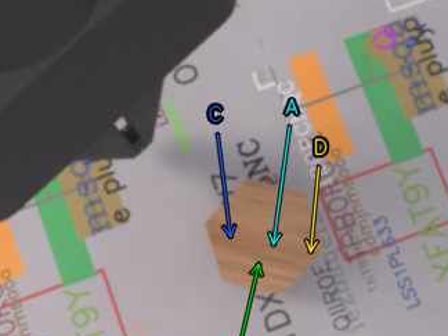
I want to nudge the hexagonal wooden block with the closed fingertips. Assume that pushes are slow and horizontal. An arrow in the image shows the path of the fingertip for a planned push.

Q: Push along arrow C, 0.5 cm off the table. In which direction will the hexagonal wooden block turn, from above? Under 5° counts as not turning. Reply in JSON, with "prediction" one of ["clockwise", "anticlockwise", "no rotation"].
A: {"prediction": "anticlockwise"}

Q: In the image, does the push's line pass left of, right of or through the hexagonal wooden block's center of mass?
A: Left of it

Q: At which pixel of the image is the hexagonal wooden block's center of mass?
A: (264, 237)

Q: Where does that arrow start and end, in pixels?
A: From (217, 133) to (230, 236)
